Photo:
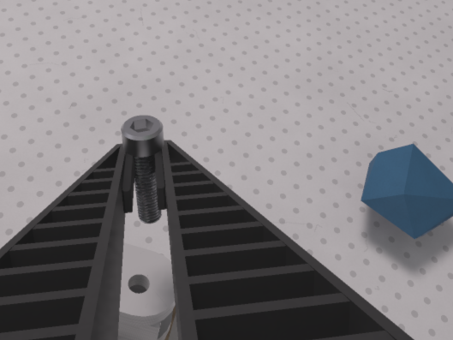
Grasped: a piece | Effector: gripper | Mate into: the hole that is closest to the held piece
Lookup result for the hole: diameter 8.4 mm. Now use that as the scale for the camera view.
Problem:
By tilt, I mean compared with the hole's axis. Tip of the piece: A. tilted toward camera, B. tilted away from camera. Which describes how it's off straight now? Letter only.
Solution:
A
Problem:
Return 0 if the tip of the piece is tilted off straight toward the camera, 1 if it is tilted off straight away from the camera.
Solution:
0
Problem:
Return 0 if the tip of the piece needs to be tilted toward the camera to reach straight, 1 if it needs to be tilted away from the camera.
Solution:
1
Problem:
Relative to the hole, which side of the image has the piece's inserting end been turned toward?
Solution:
Right
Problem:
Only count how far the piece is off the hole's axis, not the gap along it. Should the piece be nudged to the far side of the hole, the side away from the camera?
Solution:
No
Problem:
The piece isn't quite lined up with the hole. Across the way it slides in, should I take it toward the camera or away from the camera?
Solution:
toward
